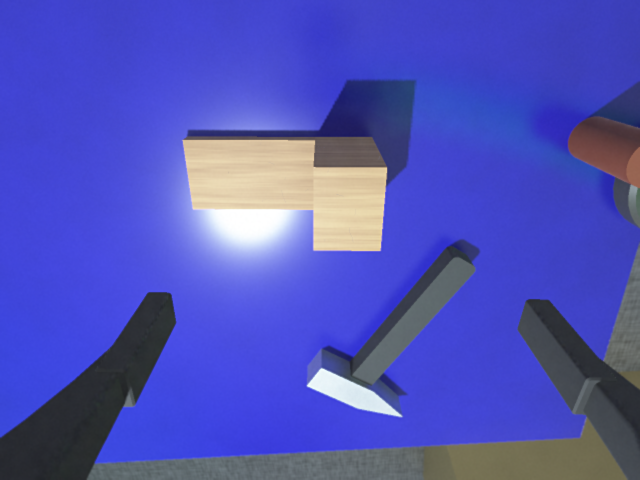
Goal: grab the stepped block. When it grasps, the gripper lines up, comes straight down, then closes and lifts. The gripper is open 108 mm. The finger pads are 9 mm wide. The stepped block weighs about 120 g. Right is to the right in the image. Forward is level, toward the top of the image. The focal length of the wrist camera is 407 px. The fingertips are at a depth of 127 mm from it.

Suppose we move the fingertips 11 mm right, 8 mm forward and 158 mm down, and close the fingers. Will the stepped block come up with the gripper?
Yes
